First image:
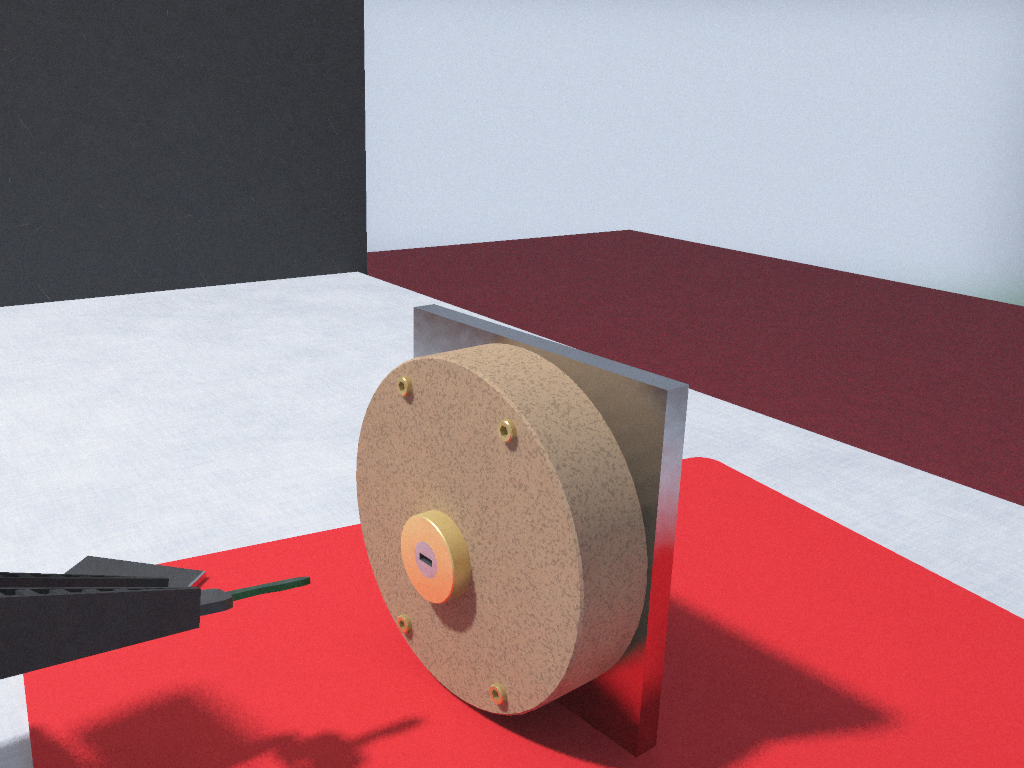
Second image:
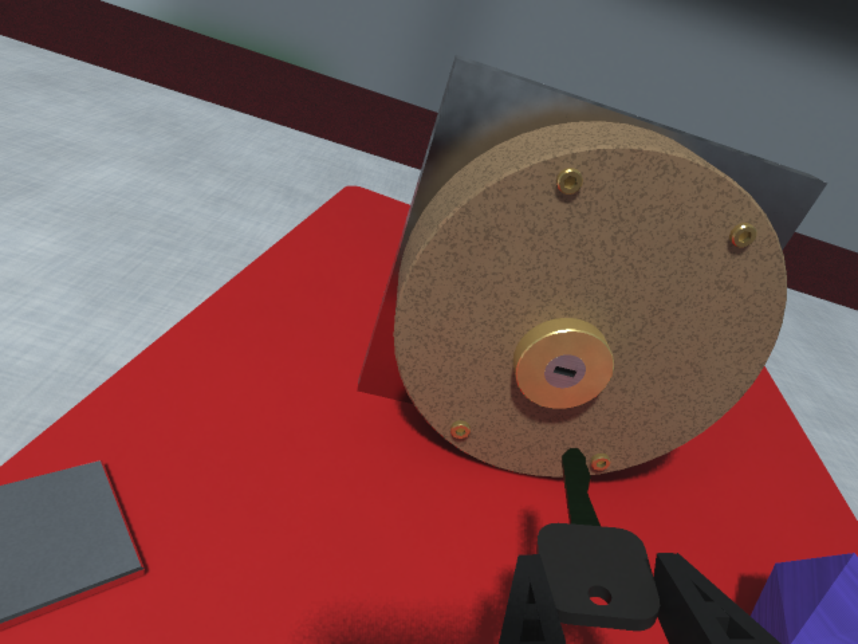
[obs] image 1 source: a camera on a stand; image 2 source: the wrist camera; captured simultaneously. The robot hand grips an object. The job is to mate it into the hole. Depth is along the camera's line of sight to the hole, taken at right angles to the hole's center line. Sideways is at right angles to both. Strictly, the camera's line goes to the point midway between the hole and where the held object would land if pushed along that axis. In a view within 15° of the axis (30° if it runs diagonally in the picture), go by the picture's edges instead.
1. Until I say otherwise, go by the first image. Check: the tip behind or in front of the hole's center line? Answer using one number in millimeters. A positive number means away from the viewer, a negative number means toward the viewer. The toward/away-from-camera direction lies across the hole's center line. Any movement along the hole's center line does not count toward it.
5
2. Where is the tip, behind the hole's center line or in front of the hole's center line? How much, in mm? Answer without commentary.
5 mm behind
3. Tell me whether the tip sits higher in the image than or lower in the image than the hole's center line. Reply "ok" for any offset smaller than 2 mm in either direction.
higher
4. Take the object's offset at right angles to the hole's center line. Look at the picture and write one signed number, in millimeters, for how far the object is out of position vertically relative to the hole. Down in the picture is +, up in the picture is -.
-6 mm
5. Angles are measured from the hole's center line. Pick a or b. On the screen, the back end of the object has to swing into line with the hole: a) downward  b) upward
a
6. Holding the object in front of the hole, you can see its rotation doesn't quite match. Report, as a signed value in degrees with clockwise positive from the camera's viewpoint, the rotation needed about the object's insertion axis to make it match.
+17 degrees
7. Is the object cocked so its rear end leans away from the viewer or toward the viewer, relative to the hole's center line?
away
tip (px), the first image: (309, 580)
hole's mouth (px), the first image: (425, 559)
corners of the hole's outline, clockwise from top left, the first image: (419, 552), (432, 560), (432, 567), (419, 559)
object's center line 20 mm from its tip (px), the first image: (243, 593)
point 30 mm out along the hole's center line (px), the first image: (344, 588)
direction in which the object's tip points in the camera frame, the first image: [0.84, -0.08, 0.54]
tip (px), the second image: (573, 451)
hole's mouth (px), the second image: (565, 371)
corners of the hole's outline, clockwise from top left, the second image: (556, 365), (577, 371), (573, 377), (552, 372)
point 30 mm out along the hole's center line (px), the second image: (589, 442)
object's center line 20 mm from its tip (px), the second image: (584, 513)
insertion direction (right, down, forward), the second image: [-0.01, -0.52, 0.85]
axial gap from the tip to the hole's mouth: 38 mm
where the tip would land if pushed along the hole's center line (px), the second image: (545, 359)
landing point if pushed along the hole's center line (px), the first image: (412, 544)
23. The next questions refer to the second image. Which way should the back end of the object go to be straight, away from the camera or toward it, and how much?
Away from the camera, 7 degrees.
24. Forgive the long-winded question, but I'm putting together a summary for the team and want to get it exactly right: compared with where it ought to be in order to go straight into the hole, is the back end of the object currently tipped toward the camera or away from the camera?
Toward
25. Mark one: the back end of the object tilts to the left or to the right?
left
